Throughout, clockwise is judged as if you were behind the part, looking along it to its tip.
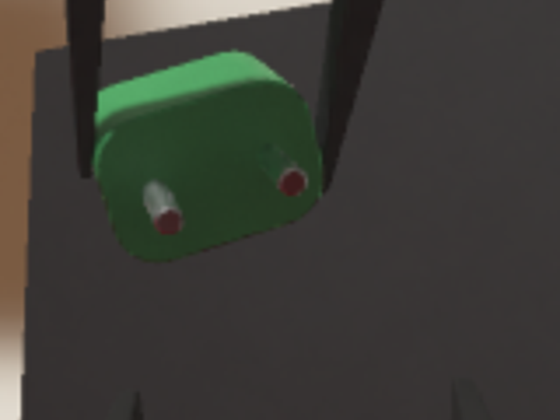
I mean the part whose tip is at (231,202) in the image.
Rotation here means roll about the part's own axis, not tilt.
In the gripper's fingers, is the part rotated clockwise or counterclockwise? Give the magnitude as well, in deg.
Clockwise, 21°
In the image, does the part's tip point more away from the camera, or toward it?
Toward
